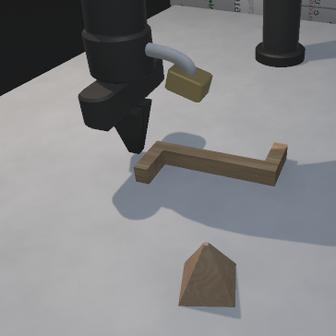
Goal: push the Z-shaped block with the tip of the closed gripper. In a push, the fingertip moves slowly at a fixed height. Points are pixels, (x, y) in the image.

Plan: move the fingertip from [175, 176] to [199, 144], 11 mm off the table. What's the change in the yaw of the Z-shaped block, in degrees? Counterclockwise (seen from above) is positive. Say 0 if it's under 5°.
-27
